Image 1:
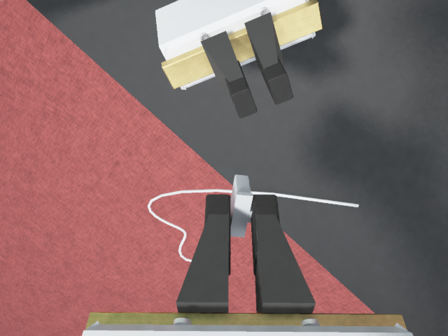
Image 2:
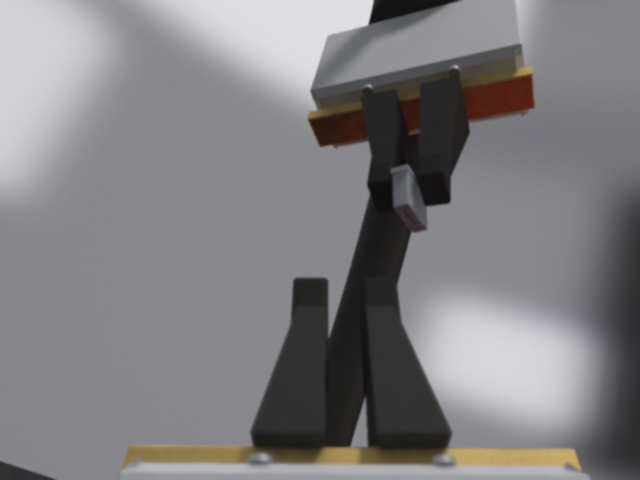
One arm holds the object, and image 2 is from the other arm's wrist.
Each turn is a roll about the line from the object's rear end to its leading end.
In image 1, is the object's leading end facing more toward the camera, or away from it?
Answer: away
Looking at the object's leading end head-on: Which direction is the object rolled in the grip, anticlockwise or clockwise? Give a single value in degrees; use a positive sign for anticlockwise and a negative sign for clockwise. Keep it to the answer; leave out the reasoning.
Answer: +8
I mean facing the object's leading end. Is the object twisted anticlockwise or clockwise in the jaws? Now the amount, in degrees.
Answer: 8 degrees anticlockwise
